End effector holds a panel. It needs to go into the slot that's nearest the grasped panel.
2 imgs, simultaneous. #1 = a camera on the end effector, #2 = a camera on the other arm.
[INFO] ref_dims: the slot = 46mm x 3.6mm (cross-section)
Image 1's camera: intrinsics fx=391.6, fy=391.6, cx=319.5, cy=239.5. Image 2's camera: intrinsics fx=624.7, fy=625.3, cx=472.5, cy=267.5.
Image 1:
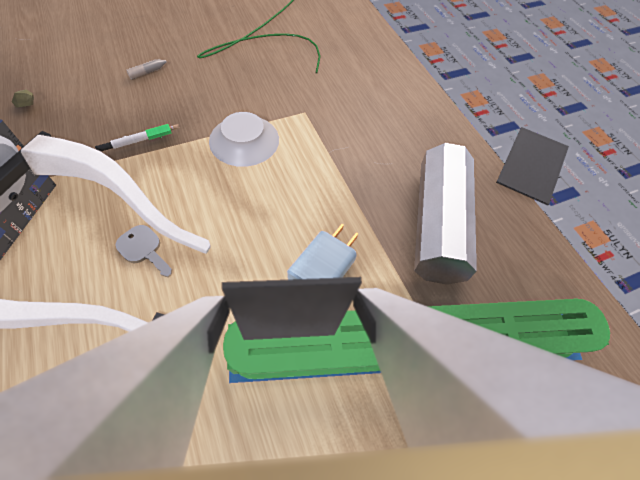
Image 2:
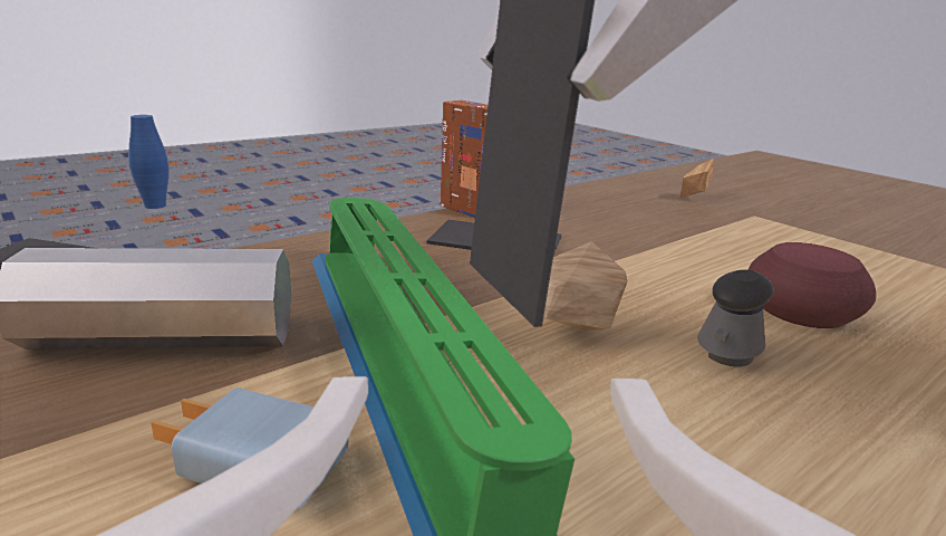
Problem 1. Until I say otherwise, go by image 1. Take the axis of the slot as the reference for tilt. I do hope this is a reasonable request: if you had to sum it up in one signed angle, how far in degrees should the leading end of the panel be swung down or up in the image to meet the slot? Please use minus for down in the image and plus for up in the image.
+1.7°
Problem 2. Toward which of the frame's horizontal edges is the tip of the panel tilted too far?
Toward the bottom edge
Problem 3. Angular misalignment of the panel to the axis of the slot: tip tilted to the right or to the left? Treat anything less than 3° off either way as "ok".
ok
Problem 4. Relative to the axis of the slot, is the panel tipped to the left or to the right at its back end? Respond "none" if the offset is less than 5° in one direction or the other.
none
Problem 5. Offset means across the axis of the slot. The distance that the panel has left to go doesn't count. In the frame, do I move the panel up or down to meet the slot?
down
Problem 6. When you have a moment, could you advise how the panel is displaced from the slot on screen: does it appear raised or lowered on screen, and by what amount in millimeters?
Raised, 2.5 mm
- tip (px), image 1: (289, 335)
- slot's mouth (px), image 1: (290, 349)
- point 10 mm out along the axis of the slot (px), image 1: (290, 346)
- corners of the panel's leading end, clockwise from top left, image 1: (243, 335), (333, 331), (334, 335), (243, 340)
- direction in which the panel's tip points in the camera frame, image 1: [-0.08, 0.44, 0.90]
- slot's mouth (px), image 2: (494, 377)
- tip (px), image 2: (501, 292)
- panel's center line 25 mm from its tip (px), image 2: (513, 204)
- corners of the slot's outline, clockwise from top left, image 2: (462, 341), (472, 340), (534, 423), (522, 424)
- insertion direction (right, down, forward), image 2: [-0.14, 0.93, 0.34]
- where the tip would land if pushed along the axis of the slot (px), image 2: (486, 378)
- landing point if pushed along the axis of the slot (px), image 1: (290, 344)
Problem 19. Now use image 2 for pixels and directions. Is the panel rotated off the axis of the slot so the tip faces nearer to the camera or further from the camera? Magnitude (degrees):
0.5° nearer
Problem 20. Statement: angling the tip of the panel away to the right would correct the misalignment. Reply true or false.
false
